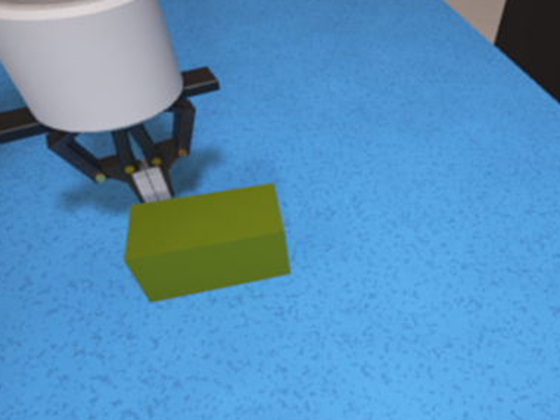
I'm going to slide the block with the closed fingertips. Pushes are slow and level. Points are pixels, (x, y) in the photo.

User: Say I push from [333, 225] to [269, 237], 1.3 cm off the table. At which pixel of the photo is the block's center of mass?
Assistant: [213, 241]

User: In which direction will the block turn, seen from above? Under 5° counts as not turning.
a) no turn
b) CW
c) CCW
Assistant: a
